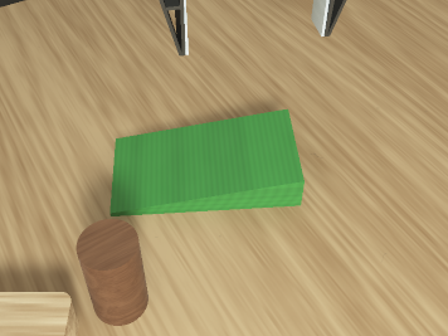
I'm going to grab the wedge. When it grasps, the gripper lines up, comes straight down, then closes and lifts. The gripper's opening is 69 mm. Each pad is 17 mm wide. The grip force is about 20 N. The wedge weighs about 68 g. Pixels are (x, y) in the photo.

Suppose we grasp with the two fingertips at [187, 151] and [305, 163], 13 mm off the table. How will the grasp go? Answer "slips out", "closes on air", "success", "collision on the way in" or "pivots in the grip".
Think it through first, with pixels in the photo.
Way in: clear.
The fingers overlap it by 8 mm from their tips.
They meet a corner or a slope.
That's too steep for friction to hold.
Answer: slips out
